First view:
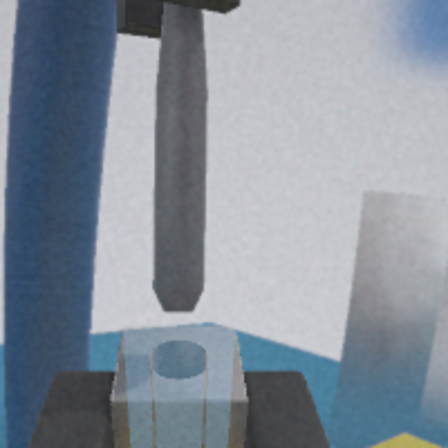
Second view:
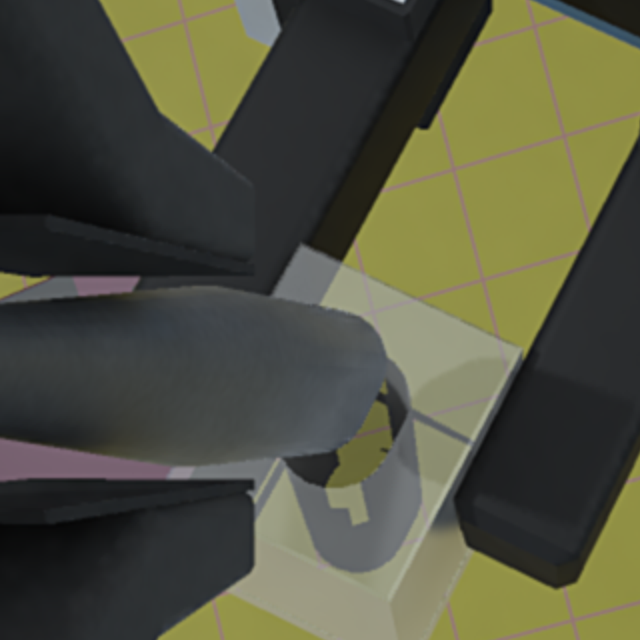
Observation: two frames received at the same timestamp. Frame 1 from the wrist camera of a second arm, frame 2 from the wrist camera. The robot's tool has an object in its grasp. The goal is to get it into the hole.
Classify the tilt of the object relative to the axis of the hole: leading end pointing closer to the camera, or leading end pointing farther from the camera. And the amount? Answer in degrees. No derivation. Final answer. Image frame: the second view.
14.9 degrees farther
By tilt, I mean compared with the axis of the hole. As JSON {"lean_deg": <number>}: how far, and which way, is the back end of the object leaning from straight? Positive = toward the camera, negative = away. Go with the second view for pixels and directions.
{"lean_deg": 14.9}
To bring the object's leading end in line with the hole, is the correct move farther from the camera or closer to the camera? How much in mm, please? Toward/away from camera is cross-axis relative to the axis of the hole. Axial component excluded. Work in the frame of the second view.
0.0 mm
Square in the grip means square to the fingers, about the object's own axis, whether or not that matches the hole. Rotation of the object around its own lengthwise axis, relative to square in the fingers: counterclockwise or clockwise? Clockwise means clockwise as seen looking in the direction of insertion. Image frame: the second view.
clockwise
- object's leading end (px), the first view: [178, 310]
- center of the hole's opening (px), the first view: [179, 358]
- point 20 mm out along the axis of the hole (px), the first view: [179, 259]
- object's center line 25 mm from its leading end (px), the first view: [180, 171]
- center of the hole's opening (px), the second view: [343, 416]
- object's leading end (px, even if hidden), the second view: [337, 382]
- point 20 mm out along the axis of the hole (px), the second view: [326, 344]
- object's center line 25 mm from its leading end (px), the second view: [255, 379]
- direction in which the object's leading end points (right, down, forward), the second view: [0.12, 0.00, 0.99]
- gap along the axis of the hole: 10.2 mm
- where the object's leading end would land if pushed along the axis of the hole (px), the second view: [345, 416]
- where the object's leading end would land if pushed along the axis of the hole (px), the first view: [178, 358]
